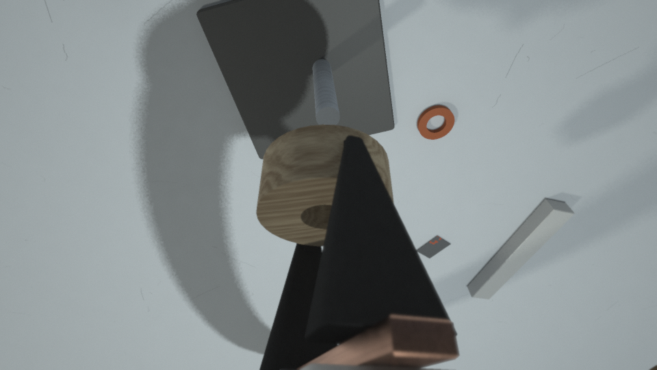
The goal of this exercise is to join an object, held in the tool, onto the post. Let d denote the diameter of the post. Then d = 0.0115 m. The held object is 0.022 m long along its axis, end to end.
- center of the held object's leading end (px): [325, 168]
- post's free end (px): [328, 117]
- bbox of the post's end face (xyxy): [316, 107, 339, 128]
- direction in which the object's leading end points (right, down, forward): [0.00, -0.82, 0.57]
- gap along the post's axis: 40.9 mm
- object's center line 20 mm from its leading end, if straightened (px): [329, 202]
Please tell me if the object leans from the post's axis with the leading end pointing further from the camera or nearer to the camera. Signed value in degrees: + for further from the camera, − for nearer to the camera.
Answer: -16
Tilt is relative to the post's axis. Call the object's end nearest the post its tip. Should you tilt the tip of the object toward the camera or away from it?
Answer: away
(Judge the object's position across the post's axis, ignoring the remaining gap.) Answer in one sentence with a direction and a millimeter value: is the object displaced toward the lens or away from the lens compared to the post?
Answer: It is displaced 1.1 mm toward the lens.
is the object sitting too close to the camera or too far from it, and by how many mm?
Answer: too close to the camera, 1.1 mm
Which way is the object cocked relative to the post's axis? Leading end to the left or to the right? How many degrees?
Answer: right, 5°
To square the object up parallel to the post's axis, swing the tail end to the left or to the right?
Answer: right
